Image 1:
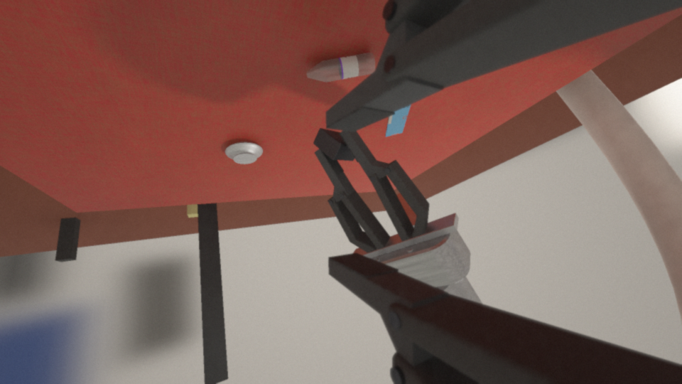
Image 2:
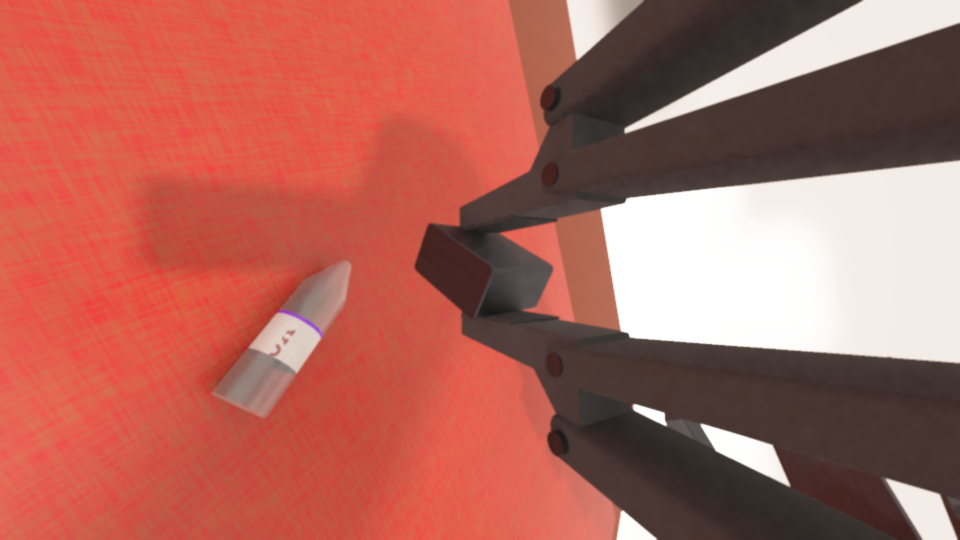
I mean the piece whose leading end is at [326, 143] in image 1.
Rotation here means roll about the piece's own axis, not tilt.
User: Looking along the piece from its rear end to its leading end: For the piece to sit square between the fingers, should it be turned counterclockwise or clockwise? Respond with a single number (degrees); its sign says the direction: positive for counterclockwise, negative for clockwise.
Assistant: 29.5
